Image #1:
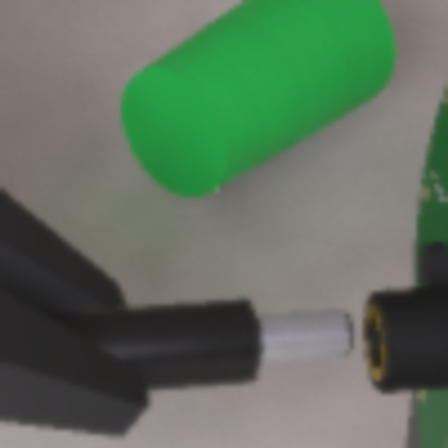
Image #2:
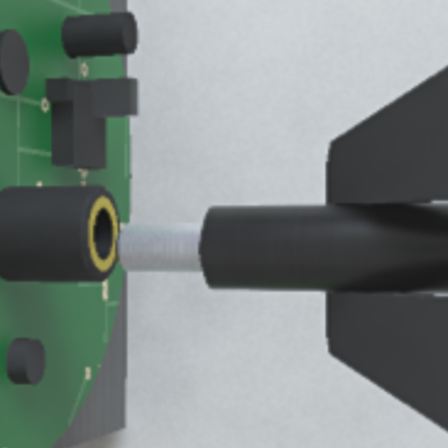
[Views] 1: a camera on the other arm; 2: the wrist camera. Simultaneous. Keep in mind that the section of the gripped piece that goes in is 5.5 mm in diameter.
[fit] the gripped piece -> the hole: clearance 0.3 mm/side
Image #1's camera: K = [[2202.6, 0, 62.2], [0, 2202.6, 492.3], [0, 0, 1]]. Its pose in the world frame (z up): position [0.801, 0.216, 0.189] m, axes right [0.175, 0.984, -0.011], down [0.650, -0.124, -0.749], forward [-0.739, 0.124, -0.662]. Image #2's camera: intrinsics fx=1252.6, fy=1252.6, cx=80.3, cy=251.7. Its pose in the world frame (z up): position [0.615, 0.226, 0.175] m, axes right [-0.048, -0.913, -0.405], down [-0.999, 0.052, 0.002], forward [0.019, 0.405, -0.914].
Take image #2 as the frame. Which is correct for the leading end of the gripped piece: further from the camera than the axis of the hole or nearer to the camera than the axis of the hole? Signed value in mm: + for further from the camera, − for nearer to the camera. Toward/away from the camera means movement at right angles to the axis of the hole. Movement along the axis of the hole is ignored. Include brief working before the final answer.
Image #2: tip at (121, 247), hole at (103, 233)
Image #1: tip at (350, 333), hole at (374, 342)
Let g be the gap along the axis, d the offset away from image #2's camera, and s the offset downward in image #2
s ≈ 1.6 mm
In image #2 it looks 2.1 mm out along the axis: 0.92 g + 0.39 d = 2.1
In image #1 it looks -1.3 mm across the axis (down is positive): 0.79 d - 0.62 s = -1.3
Solving: g = 2.4 mm, d = -0.4 mm
So: -0.4
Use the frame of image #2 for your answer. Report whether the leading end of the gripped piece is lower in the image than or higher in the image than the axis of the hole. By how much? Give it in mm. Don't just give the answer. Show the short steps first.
Tip at (121, 247), hole at (103, 233)
Gap along the axis ≈ 2.4 mm
Pushed straight in, it lands at (101, 247)
Its miss has a component of 13.6 px toward the bottom of the picture
Scale that way ≈ 8.74 px/mm
Offset = 13.6 / 8.74 = 1.6 mm
So: 1.6 mm lower
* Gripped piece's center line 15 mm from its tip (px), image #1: (214, 343)
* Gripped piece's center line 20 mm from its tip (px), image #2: (294, 248)
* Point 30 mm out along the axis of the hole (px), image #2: (366, 233)
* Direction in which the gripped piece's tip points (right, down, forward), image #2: [-0.91, 0.00, 0.41]
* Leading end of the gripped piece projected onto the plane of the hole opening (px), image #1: (371, 331)
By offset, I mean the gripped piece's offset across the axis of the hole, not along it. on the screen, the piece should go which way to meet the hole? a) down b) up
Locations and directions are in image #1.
a
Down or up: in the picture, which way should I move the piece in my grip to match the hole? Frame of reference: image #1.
down
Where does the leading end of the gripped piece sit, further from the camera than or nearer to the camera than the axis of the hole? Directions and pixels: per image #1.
Further
